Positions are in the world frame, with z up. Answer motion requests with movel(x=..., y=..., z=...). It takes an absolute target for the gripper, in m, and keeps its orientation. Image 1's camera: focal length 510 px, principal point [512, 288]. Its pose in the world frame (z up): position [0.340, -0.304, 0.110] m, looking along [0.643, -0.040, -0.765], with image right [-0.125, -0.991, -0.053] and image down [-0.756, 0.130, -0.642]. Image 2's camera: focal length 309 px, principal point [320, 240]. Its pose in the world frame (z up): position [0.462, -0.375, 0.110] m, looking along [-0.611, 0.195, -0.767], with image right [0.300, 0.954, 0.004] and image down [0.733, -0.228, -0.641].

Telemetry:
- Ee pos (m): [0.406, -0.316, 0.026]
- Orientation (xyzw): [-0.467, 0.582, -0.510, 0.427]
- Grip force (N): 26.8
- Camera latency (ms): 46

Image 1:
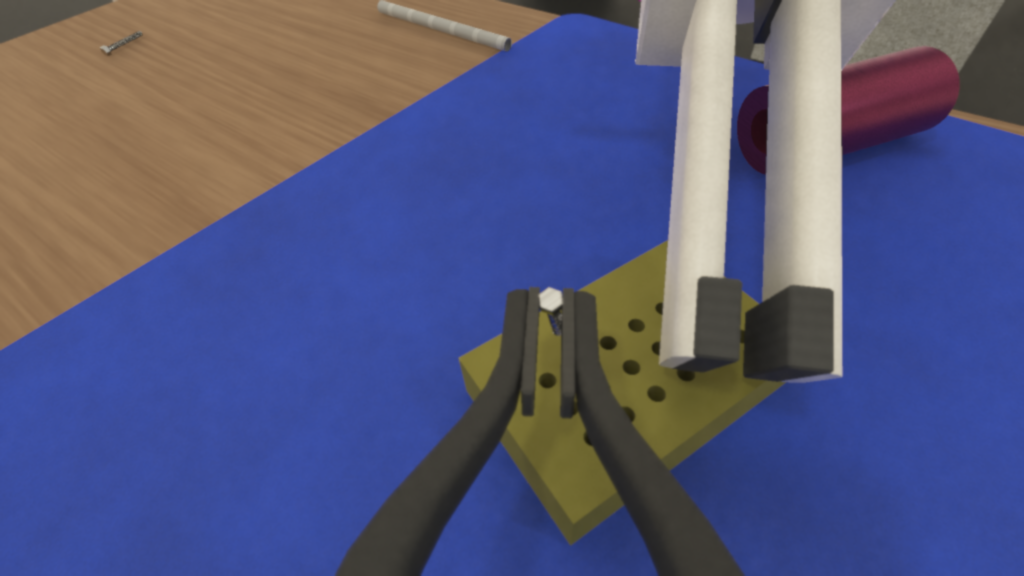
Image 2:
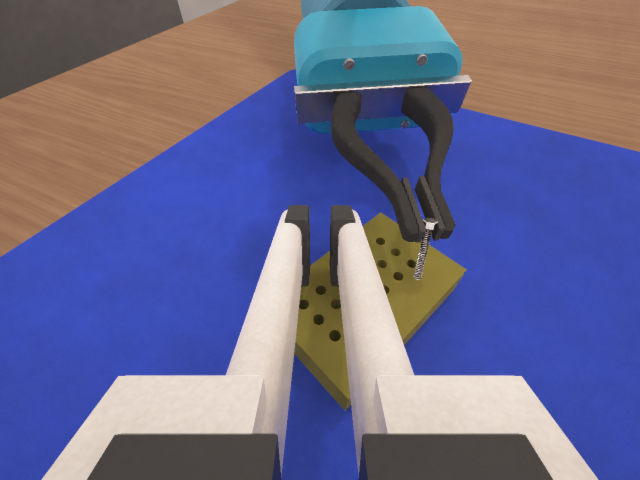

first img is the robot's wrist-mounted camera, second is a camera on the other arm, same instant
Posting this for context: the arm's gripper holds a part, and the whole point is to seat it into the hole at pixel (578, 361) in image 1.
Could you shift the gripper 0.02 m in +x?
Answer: movel(x=0.426, y=-0.316, z=0.026)
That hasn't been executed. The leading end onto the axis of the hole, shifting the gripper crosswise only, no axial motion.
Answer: movel(x=0.400, y=-0.320, z=0.026)
